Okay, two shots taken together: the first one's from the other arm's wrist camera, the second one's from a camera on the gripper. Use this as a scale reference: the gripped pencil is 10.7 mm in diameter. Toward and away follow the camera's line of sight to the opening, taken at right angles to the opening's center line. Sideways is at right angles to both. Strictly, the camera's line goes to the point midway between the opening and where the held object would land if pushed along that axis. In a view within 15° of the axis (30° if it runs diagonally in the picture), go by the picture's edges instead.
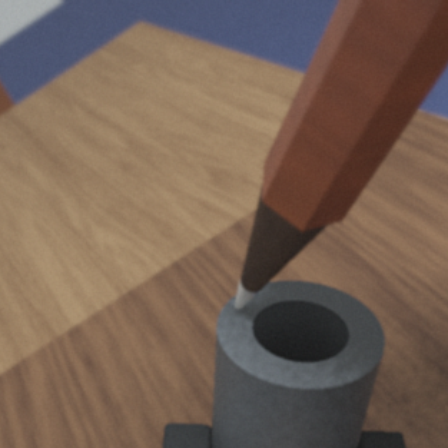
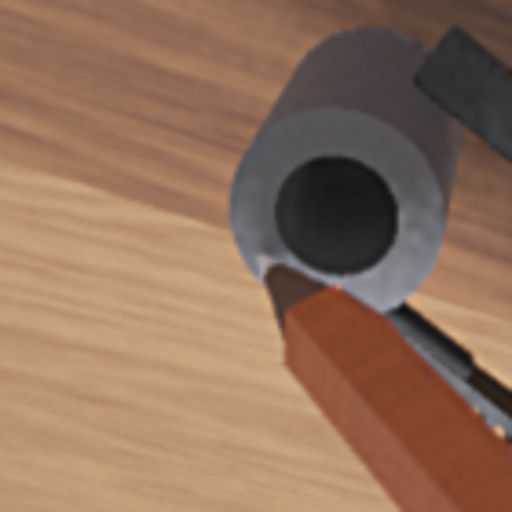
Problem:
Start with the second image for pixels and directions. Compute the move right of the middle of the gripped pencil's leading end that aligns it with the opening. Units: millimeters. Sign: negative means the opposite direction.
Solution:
5.4
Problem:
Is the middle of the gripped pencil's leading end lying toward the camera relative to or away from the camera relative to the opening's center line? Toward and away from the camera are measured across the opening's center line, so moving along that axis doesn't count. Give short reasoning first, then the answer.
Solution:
The second image: leading end at x=262, y=259, opening at x=337, y=217
The first image: leading end at x=238, y=306, opening at x=300, y=330
Let g be the gap along the axis, d the offset away from the second image's camera, and s the offset to the right in the second image
s ≈ -5.4 mm
In the second image it looks 7.2 mm out along the axis: 0.31 g + 0.95 d + 0.04 s = 7.2
In the first image it looks 2.0 mm out along the axis: 0.78 g - 0.23 d - 0.58 s = 2.0
Solving: g = 0.8 mm, d = 7.6 mm
So: away
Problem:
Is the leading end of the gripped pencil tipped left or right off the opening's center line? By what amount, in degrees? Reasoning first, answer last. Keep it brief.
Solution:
Leading end at x=262, y=259
50 mm back along its center line: x=423, y=441
If it were straight, that would be at x=172, y=449
The difference has a component of 227.6 px right
At about 12.09 px/mm, that's 227.6 / 12.09 = 18.8 mm
Its back end leans asin(18.8 / 50) = 22° that way, so its leading end points left
So: left, 22 deg
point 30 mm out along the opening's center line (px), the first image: x=335, y=109
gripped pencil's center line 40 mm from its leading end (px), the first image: x=370, y=73
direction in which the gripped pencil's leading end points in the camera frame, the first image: [-0.27, 0.38, 0.88]
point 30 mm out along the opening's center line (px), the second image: x=300, y=313
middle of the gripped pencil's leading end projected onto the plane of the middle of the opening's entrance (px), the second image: x=263, y=257
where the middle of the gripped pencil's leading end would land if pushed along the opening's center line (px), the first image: x=238, y=310
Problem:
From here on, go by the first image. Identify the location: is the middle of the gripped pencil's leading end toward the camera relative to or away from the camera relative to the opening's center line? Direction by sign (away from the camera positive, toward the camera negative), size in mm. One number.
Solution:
2.7
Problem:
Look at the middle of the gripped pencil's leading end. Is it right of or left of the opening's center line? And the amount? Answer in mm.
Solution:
left, 8.9 mm
